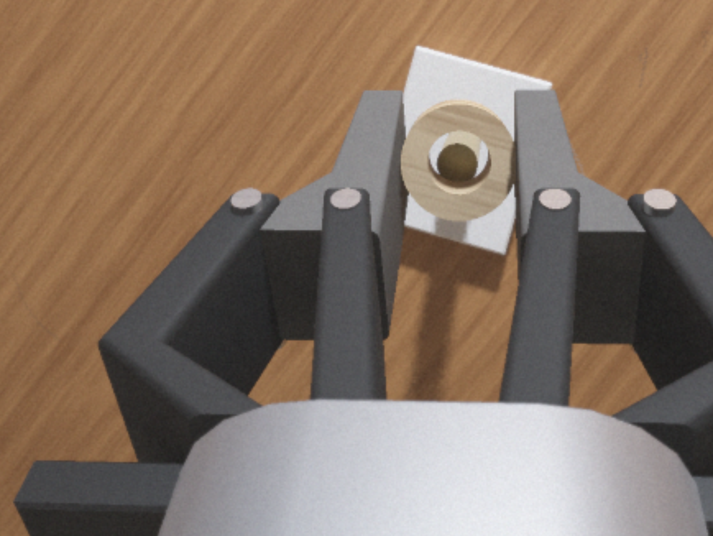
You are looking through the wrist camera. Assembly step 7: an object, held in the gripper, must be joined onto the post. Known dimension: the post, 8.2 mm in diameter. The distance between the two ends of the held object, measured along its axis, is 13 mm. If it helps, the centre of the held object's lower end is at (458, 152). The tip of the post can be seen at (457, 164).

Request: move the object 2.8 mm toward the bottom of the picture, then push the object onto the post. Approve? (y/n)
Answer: No. Swing the object's back end 3 deg to the left, pivoting on its leading end. Then make that move, and push it straight on.

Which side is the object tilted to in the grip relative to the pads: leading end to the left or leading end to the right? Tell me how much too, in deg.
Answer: left, 3 deg

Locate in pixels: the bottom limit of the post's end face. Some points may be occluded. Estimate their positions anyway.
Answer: (457, 184)

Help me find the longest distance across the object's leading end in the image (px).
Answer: 108 px

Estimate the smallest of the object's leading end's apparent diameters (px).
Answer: 107 px

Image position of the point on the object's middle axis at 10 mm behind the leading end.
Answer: (459, 160)

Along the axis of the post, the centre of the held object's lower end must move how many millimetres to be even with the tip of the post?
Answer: Can't tell exactly when looking along the axis: probably 0 to 11 mm. A side view would help.

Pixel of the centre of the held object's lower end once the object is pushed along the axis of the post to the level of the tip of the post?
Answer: (459, 150)

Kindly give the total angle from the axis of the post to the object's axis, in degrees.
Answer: 3 deg
